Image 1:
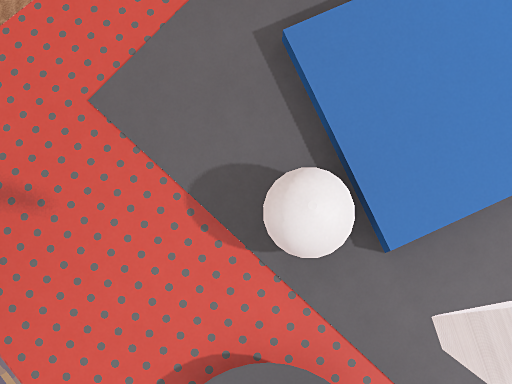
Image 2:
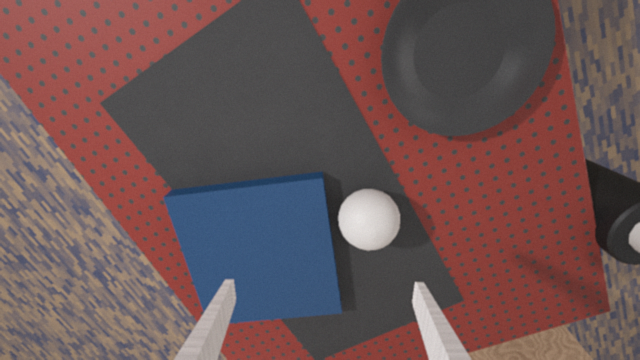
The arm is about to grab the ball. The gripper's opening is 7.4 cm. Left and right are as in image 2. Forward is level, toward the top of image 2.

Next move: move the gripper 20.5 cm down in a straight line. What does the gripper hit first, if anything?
Nothing
